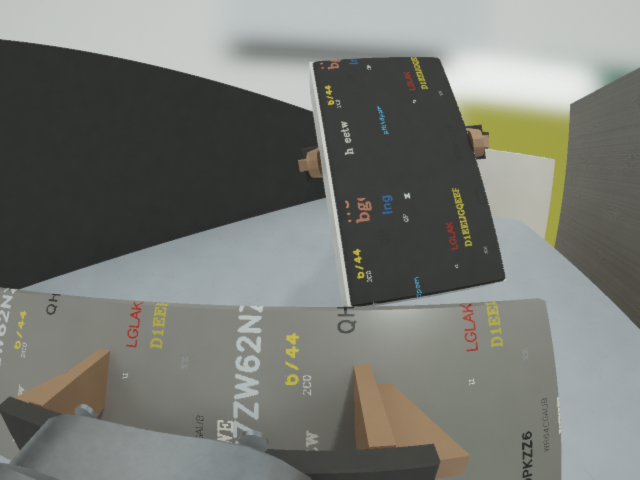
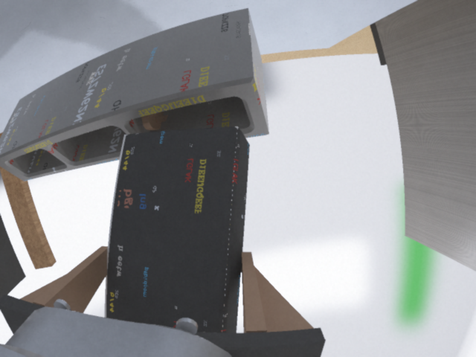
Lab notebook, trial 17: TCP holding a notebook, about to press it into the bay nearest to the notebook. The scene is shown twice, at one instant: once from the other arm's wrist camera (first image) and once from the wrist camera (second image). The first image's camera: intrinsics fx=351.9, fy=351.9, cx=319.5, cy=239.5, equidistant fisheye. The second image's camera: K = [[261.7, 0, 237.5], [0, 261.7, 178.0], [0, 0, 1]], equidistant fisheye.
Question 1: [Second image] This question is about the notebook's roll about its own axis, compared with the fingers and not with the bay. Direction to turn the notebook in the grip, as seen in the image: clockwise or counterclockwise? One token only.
clockwise
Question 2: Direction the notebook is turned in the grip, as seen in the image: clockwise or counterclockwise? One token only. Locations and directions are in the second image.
counterclockwise
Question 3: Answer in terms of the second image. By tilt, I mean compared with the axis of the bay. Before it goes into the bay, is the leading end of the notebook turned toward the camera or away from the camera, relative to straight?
toward
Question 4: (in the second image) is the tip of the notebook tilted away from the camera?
no
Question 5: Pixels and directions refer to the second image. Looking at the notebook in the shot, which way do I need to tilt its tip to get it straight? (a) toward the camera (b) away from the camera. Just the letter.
b
